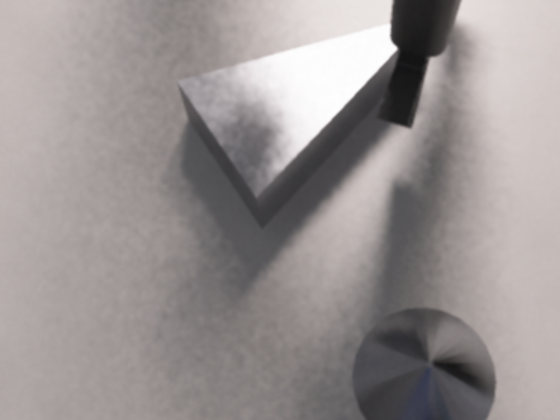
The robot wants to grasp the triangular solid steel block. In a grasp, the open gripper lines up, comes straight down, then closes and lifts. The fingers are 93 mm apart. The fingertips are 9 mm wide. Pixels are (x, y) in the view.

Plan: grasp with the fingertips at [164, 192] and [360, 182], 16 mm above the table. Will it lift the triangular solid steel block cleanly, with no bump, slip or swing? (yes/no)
no
